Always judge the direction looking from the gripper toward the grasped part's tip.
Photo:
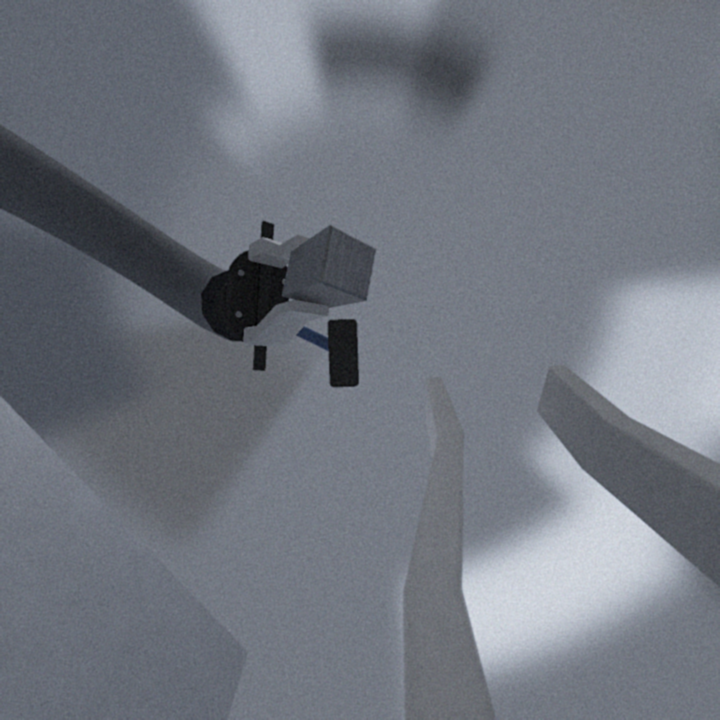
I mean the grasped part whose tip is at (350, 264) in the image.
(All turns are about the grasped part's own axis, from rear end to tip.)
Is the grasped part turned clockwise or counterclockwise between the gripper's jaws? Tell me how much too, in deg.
Counterclockwise, 8°
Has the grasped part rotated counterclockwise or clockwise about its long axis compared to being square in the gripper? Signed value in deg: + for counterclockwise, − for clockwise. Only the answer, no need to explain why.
8
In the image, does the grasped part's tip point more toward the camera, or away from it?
Toward
